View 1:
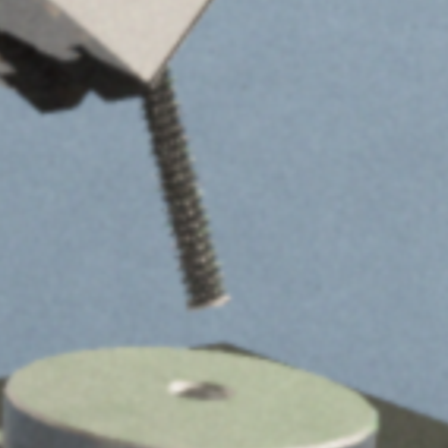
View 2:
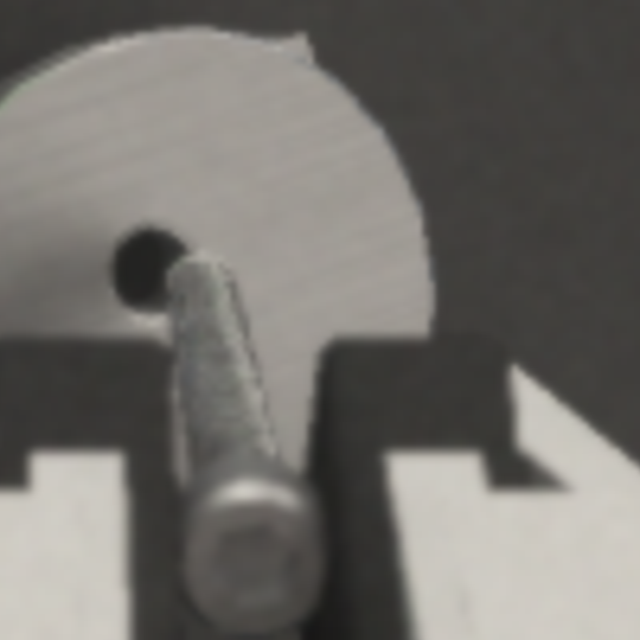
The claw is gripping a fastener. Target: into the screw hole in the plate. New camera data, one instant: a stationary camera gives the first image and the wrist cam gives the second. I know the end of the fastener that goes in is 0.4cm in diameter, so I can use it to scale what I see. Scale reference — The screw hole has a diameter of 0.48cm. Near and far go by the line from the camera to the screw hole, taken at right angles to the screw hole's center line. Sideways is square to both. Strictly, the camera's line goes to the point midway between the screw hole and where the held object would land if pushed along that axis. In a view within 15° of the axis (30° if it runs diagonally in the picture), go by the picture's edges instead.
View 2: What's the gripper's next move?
Tilt the fastener's back end 16.6° up in the image and 11.4° farther from the camera, pivoting on its tip. Then guide it straight in.
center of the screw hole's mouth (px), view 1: (201, 390)
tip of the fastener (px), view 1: (208, 305)
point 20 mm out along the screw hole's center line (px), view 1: (219, 157)
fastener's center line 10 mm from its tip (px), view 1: (180, 188)
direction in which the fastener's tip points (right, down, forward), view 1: [0.23, 0.95, 0.19]
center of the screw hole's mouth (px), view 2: (154, 272)
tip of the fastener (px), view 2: (200, 287)
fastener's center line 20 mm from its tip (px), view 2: (228, 435)
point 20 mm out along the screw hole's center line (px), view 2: (285, 314)
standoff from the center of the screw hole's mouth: 7.4 mm
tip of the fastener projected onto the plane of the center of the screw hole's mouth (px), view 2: (157, 273)
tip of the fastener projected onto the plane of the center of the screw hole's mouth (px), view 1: (202, 391)
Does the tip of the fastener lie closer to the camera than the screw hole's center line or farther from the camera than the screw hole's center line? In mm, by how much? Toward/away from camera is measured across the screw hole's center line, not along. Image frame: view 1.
0.1 mm closer
